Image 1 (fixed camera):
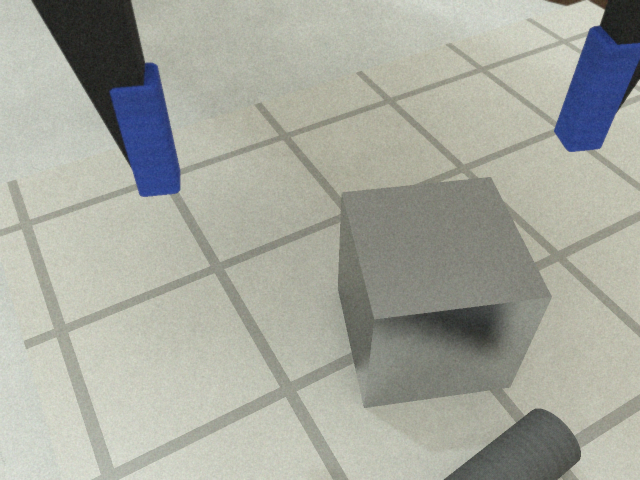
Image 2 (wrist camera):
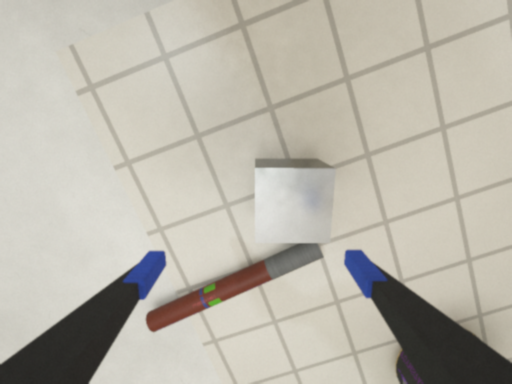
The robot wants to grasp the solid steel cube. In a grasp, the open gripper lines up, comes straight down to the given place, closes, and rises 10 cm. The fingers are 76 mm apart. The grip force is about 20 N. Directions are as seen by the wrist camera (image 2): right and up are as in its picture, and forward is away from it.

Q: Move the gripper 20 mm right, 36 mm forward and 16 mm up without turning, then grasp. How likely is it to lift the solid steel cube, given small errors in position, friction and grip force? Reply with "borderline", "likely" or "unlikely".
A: borderline

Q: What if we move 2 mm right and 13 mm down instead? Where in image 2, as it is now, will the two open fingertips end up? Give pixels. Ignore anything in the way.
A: (170, 289) and (348, 288)

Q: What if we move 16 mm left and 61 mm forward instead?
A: (173, 235) and (289, 234)

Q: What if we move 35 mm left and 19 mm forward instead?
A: (107, 249) and (260, 248)

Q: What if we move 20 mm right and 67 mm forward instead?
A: (229, 234) and (341, 233)

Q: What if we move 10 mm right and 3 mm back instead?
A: (187, 259) and (369, 258)

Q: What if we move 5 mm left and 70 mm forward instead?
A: (192, 233) and (303, 232)

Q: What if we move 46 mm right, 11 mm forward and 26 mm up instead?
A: (271, 195) and (434, 195)
